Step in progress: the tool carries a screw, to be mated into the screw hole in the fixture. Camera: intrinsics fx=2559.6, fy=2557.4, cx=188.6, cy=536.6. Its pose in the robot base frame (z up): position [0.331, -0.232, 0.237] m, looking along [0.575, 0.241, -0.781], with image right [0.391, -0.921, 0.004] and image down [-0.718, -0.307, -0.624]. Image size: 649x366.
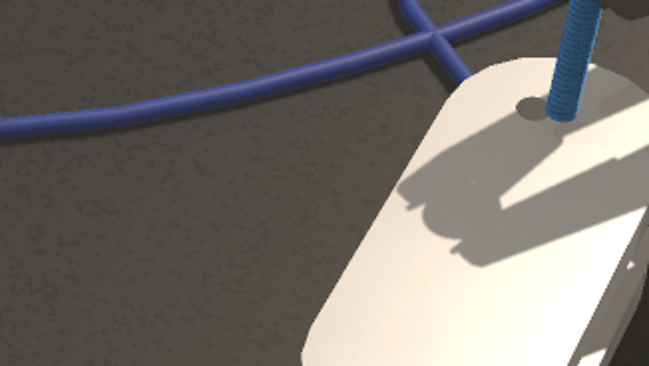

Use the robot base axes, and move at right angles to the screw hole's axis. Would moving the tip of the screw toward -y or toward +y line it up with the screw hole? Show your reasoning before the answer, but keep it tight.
Move to the right ≈ -3.3 mm, along [0.21, -0.98, 0.00]
Move away from the viewer ≈ 3.4 mm, along [0.98, 0.21, 0.00]
y: -3.3 × -0.98 + 3.4 × 0.21 = 3.9 mm
Answer: +y
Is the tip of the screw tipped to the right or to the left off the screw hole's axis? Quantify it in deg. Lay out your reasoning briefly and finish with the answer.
Tip at (560, 112)
10 mm back along its center line: (576, 46)
If it were straight, that would be at (570, 49)
The difference has a component of 5.4 px to the right
At about 8.49 px/mm, that's 5.4 / 8.49 = 0.6 mm
Its back end leans asin(0.6 / 10) = 3° that way, so its tip points to the left
Answer: 3° left
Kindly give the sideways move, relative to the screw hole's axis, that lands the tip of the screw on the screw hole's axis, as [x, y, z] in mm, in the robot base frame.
[2.6, 4.0, 0.0]
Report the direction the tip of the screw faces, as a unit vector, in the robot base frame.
[-0.09, 0.04, -0.99]
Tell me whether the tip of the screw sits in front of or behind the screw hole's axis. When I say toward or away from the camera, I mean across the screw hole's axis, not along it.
in front
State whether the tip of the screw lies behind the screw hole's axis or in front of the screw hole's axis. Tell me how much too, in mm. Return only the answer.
3.4 mm in front
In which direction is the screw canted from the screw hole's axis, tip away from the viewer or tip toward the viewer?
toward
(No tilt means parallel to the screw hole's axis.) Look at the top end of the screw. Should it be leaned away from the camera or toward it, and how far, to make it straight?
Toward the camera, 5 degrees
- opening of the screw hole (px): (533, 108)
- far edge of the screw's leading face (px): (562, 103)
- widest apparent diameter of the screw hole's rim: 36 px
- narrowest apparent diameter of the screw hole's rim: 24 px
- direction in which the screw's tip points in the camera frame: [-0.08, 0.67, 0.74]
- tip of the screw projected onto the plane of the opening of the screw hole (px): (558, 130)
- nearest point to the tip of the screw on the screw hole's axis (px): (536, 91)
